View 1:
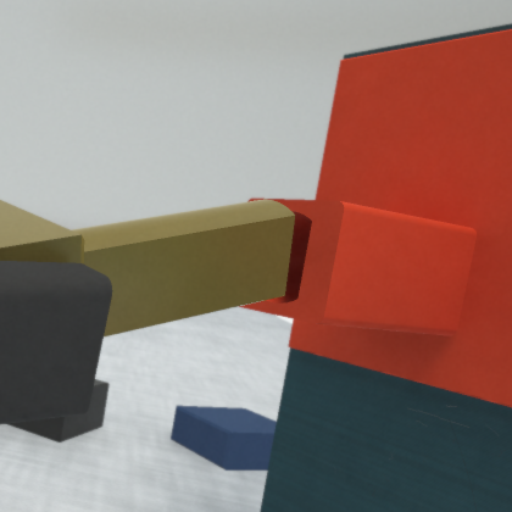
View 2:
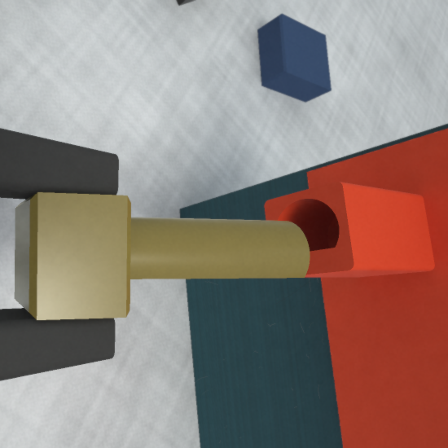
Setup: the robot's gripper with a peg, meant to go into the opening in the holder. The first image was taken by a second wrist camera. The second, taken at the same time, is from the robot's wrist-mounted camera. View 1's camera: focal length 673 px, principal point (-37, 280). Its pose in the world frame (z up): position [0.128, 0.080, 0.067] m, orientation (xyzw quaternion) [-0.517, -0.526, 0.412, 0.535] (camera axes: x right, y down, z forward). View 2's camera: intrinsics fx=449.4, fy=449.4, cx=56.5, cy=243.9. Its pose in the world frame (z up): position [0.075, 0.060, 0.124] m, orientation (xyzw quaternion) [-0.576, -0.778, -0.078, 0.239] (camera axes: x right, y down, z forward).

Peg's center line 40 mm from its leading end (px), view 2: (79, 254)
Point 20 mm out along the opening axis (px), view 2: (234, 227)
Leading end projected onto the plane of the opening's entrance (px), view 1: (312, 254)
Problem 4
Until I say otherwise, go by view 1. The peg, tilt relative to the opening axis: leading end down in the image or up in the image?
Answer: Up
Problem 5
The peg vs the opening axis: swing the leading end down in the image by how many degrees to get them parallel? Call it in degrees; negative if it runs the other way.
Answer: 15
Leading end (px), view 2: (285, 255)
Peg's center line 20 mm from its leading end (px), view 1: (145, 272)
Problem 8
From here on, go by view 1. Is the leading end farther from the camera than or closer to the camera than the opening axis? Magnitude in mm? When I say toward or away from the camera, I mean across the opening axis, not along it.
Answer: Closer, 5.0 mm
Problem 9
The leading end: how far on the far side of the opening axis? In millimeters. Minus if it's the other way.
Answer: -5.0
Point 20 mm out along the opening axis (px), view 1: (174, 241)
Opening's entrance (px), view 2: (304, 232)
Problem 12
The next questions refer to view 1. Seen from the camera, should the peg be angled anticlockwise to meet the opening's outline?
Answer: Yes
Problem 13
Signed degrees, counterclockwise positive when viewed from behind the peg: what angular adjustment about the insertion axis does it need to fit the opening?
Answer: +9
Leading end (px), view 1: (269, 248)
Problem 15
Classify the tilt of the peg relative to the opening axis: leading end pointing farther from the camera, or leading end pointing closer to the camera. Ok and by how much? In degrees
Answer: Closer, 1 deg
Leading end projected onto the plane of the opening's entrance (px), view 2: (312, 256)
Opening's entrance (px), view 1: (281, 257)
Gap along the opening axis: 8.2 mm
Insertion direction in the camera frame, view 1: [0.91, 0.09, 0.41]
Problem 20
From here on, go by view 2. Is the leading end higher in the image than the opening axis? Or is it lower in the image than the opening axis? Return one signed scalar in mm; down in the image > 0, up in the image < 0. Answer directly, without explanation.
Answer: 4.7
